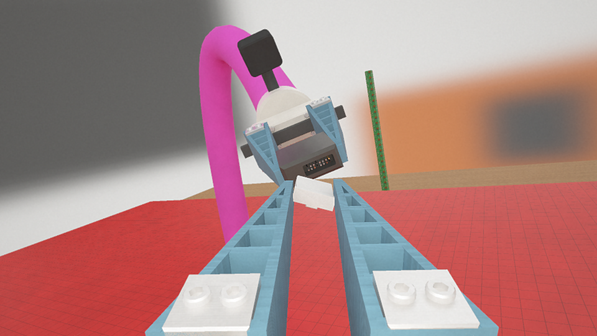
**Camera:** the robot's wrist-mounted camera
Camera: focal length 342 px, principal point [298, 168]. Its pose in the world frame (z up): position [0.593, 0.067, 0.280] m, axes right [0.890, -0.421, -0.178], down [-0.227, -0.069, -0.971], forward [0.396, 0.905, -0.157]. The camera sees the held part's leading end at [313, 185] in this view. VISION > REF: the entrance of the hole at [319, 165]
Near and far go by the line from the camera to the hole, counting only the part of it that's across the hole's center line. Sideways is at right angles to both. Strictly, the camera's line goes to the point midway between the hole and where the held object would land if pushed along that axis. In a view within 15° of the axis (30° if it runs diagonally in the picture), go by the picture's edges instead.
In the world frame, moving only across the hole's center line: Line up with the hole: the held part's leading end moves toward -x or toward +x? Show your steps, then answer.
Move to the right ≈ 8.6 mm, along [0.87, -0.37, 0.33]
Move further from the camera ≈ 0.7 mm, along [0.36, 0.03, -0.93]
x: 8.6 × 0.87 + 0.7 × 0.36 = 7.7 mm
Answer: +x

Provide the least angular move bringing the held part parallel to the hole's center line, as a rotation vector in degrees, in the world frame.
[2, -2, 8]

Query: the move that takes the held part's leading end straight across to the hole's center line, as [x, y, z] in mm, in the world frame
[7.8, -3.1, 2.1]

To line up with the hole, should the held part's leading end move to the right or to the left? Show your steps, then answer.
Leading end at [313, 185], hole at [319, 165]
Gap along the axis ≈ 24.5 mm
Pushed straight in, it lands at [306, 171]
Its miss has a component of 14.3 px to the left
Scale that way ≈ 1.66 px/mm
Offset = 14.3 / 1.66 = 8.6 mm
Answer: right

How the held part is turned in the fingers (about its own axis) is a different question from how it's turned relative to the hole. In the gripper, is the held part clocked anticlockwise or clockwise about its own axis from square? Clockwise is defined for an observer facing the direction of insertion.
clockwise

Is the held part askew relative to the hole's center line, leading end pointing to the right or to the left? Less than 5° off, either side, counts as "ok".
right

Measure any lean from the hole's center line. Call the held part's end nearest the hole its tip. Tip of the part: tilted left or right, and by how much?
Right by 7°

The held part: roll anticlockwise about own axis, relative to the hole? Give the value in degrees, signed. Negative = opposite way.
-36

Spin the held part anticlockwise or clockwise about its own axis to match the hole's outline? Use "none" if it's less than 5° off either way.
anticlockwise
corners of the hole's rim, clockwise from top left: [302, 166], [332, 153], [336, 164], [306, 176]
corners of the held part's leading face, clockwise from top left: [297, 175], [332, 183], [328, 194], [294, 186]
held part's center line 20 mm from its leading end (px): [313, 198]
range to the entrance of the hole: 20.6 cm
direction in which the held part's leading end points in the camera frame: [0.03, -0.28, 0.96]
